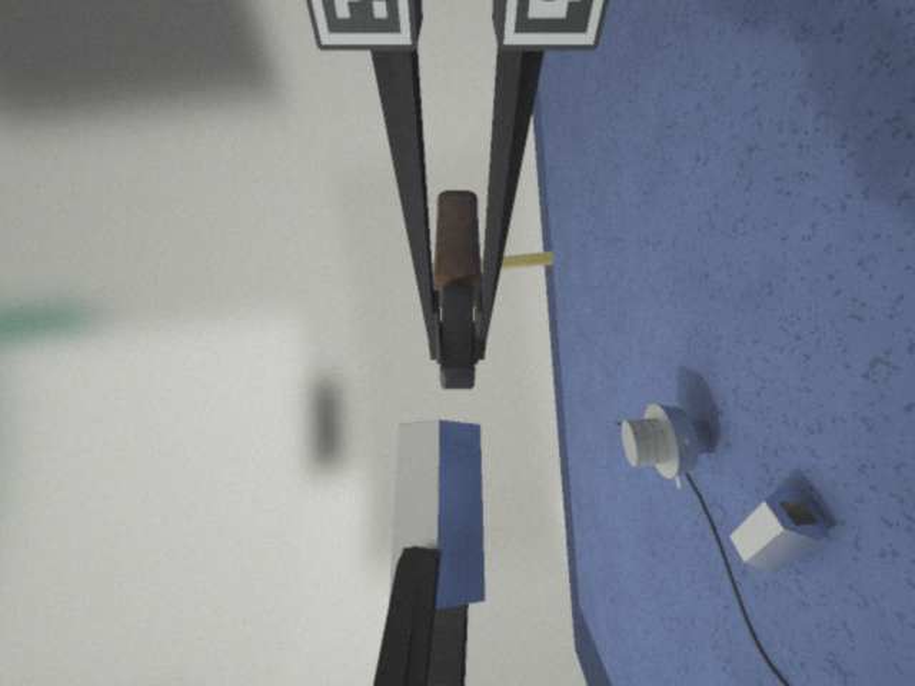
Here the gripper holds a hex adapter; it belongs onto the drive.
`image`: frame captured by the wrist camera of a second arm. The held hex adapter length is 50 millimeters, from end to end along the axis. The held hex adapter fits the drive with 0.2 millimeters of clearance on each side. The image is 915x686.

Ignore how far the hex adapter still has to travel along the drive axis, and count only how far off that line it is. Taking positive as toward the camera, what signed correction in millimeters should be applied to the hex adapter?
+8.2 mm
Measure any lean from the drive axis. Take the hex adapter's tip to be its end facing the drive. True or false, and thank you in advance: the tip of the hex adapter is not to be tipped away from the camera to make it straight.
False
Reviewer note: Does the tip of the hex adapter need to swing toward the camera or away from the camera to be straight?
The tip needs to swing 14.7° away from the camera.
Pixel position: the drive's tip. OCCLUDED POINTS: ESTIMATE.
(457, 383)
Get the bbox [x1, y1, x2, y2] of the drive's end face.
[442, 375, 472, 390]
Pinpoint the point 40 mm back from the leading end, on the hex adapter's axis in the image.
(438, 559)
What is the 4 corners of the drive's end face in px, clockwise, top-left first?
(442, 375), (472, 375), (471, 390), (443, 390)
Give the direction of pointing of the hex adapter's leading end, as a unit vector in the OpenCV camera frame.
[0.00, -0.92, 0.39]
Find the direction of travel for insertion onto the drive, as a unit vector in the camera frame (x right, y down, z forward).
[0.00, -0.79, 0.61]
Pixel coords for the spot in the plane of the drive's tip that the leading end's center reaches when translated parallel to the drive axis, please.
(441, 394)
